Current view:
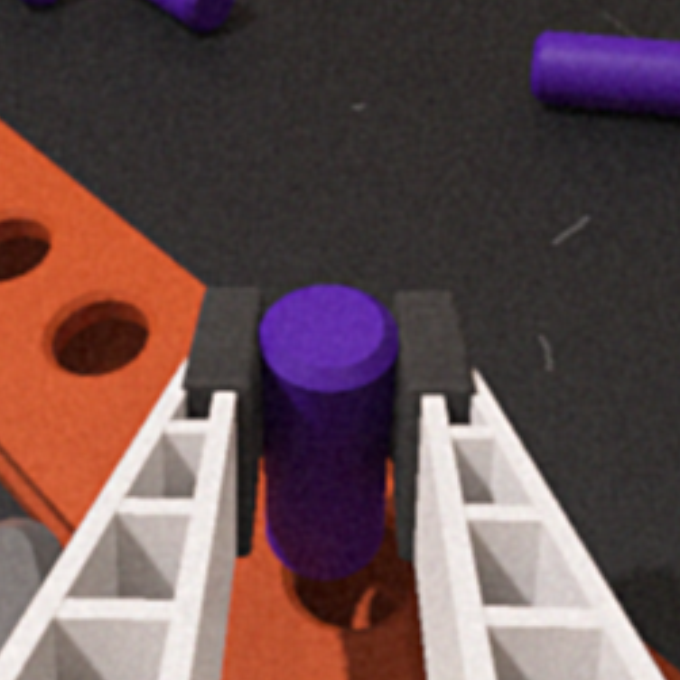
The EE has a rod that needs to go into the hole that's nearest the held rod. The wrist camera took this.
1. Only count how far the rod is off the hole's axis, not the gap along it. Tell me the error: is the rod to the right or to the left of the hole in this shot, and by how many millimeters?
To the left, 2.9 millimeters
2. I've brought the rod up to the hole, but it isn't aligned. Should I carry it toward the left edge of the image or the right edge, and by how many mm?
The right edge, 2.9 mm
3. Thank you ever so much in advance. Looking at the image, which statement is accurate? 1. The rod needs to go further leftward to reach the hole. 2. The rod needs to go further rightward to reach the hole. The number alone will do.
2
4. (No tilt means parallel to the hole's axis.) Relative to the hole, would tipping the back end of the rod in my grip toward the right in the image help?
No
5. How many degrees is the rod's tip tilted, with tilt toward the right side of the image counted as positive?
-6°
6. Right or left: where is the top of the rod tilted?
right
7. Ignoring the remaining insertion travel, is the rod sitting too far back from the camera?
Yes.
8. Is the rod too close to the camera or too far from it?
Too far
